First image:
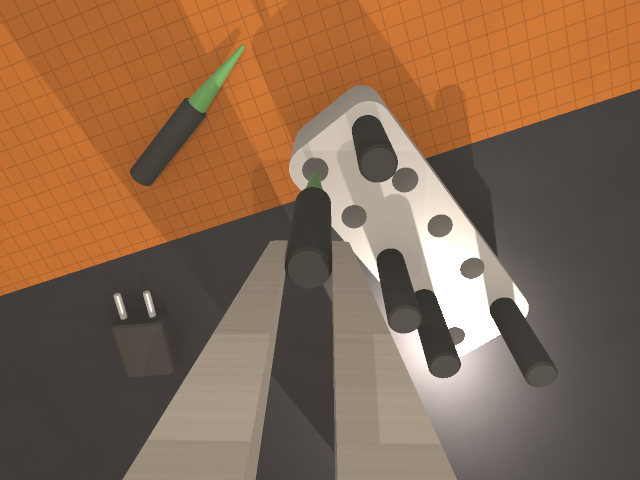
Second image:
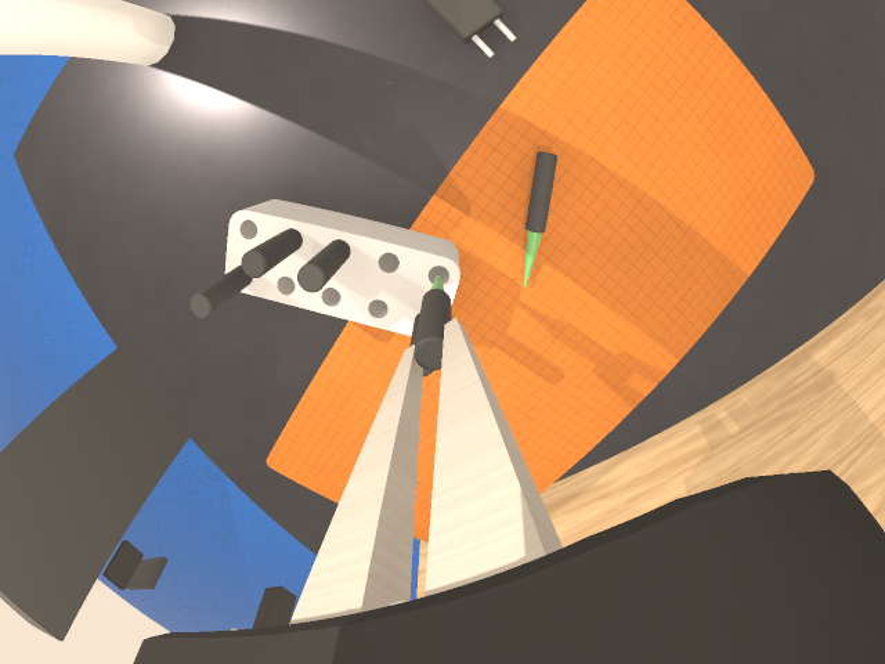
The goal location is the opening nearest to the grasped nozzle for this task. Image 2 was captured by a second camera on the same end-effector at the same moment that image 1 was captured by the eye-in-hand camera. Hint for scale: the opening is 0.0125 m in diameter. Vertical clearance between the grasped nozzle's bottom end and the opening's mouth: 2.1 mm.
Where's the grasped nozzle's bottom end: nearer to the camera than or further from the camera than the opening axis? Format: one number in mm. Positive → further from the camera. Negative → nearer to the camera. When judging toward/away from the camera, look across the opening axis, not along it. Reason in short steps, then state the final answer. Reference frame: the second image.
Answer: The second image: tip at (438, 276), opening at (438, 275)
The first image: tip at (315, 172), opening at (315, 170)
Let g be the gap along the axis, d the offset away from the second image's camera, and s the offset to the right in the second image
s ≈ -0.3 mm
In the second image it looks 0.5 mm out along the axis: 0.3 g + 0.95 d = 0.5
In the first image it looks 0.9 mm out along the axis: 0.3 g - 0.78 d - 0.56 s = 0.9
Solving: g = 2.1 mm, d = -0.1 mm
=> -0.1
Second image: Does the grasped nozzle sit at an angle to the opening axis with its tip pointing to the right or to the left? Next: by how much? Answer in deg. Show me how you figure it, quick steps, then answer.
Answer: Tip at (438, 276)
50 mm back along its center line: (436, 308)
If it were straight, that would be at (436, 308)
The difference has a component of 0.1 px to the right
At about 2.14 px/mm, that's 0.1 / 2.14 = 0.0 mm
Its tail end leans asin(0.0 / 50) = 0° that way
=> 0°
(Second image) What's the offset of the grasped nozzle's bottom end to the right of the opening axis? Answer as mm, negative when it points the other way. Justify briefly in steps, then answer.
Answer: Tip at (438, 276), opening at (438, 275)
Gap along the axis ≈ 2.1 mm
Pushed straight in, it lands at (438, 275)
Its miss has a component of 0.5 px to the left
Scale that way ≈ 1.7 px/mm
Offset = 0.5 / 1.7 = 0.3 mm
=> -0.3
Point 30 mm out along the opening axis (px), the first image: (313, 191)
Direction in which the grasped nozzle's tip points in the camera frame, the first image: [0.01, -0.43, 0.91]
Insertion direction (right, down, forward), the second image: [0.01, -0.43, 0.90]
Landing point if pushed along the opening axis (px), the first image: (315, 170)
